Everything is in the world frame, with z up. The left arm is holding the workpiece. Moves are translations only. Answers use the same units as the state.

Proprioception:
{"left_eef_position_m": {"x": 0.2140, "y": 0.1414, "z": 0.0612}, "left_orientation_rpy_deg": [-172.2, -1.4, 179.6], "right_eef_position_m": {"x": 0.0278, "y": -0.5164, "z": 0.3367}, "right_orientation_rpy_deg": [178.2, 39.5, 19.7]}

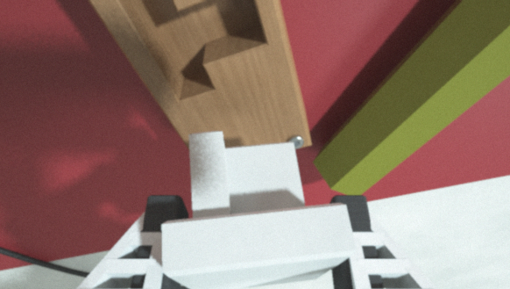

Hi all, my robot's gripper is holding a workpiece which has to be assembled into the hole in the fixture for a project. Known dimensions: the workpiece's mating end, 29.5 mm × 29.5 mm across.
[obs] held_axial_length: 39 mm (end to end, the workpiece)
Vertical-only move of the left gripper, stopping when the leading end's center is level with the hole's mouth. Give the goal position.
{"x": 0.2140, "y": 0.1414, "z": 0.0407}
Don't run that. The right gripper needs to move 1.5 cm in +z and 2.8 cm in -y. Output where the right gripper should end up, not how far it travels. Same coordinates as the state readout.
{"x": 0.0278, "y": -0.5444, "z": 0.3517}
